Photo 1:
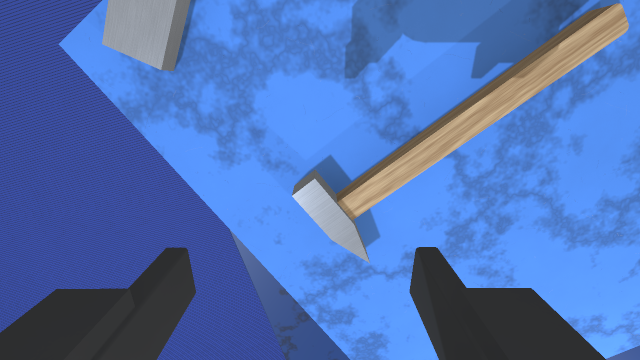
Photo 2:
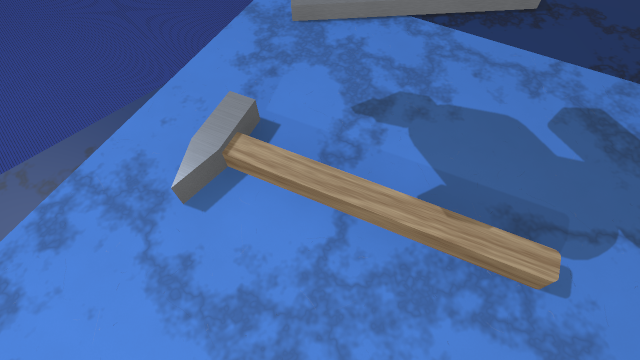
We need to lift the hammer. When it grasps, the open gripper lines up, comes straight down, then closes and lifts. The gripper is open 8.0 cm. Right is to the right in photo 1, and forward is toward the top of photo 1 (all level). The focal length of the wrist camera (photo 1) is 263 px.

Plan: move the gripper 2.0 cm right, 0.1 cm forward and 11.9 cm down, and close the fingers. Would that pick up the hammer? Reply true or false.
false
